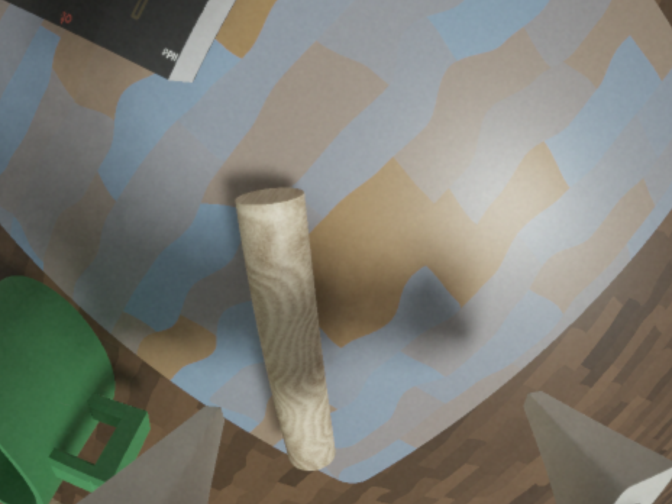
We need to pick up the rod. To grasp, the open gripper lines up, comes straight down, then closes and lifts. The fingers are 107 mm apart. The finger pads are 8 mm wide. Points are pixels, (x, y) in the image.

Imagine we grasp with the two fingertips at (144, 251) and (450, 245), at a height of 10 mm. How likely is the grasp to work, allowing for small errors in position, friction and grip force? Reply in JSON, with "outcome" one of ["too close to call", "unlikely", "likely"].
{"outcome": "likely"}
